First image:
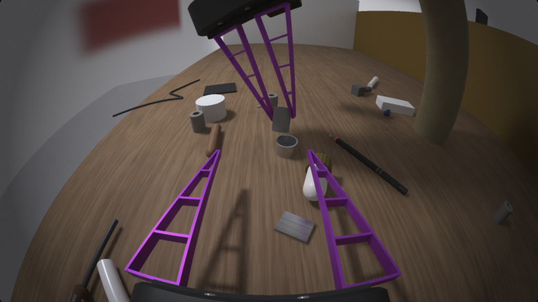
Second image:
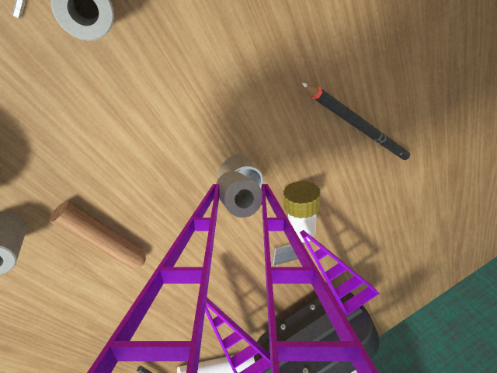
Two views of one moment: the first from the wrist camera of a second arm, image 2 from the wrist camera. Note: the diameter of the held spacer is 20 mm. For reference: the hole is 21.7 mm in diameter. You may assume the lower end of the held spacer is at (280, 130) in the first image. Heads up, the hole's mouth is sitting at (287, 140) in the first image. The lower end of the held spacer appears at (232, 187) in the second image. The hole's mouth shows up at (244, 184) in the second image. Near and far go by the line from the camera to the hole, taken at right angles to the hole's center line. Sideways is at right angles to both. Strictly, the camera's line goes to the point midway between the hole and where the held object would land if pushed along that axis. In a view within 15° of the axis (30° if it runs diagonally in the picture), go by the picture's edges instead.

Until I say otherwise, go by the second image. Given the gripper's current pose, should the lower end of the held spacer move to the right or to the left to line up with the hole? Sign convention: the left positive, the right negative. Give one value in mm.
-7.6

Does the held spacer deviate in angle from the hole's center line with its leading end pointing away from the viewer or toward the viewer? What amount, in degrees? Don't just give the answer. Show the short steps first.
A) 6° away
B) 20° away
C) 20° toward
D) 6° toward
If it were straight, the held spacer would be seen about 38° from end-on
It's seen about 18° from end-on
Its tail end leans 38 - 18 = 20° toward the viewer, so its leading end points away from the viewer
=> B

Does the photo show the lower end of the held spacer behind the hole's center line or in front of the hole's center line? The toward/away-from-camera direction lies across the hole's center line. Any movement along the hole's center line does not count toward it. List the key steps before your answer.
The second image: leading end at (232, 187), hole at (244, 184)
The first image: leading end at (280, 130), hole at (287, 140)
Let g be the gap along the axis, d the offset away from the second image's camera, and s the offset to the right in the second image
s ≈ -7.6 mm
In the second image it looks -2.4 mm out along the axis: 0.62 g + 0.78 d + 0.03 s = -2.4
In the first image it looks 10.7 mm out along the axis: 0.83 g - 0.56 d + 0.06 s = 10.7
Solving: g = 7.5 mm, d = -8.8 mm
=> in front
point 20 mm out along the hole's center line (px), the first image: (288, 125)
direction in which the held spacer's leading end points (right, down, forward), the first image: [-0.10, 0.95, 0.29]
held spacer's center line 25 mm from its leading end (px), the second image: (243, 198)
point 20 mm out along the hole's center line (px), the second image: (257, 202)
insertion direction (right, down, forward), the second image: [-0.36, -0.52, 0.78]
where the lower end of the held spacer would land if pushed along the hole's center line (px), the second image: (228, 181)
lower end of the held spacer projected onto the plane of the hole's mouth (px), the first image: (280, 136)

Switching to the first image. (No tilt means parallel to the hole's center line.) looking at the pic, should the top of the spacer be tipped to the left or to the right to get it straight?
left

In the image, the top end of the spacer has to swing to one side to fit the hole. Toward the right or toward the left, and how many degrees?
Toward the left, 4°

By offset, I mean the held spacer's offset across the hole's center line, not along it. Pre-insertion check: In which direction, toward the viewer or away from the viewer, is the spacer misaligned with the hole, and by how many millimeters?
Away from the viewer, 8.1 mm

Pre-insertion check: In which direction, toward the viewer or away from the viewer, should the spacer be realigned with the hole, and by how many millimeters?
Toward the viewer, 8.1 mm

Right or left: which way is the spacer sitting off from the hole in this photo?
left

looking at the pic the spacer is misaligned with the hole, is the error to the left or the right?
to the left
